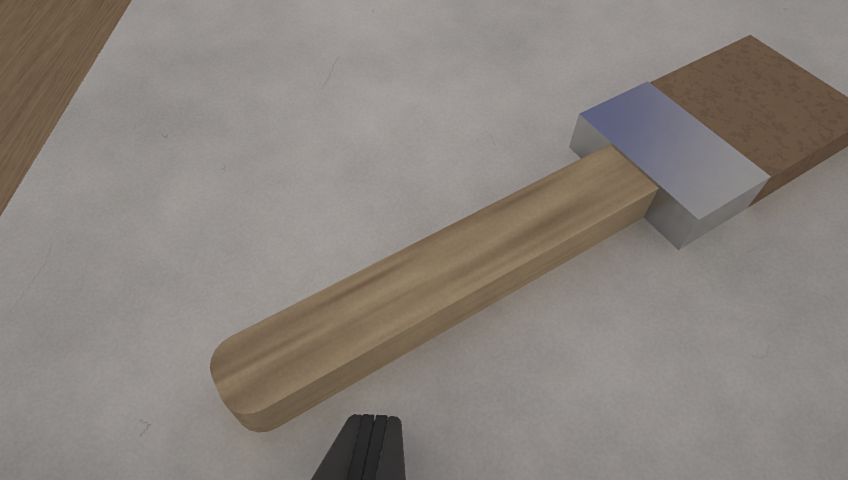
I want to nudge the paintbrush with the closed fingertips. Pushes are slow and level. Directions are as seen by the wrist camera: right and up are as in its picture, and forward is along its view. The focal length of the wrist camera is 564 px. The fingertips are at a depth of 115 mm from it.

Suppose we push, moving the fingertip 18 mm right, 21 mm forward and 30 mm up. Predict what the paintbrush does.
It slides, and turns clockwise by about 10° (seen from above).
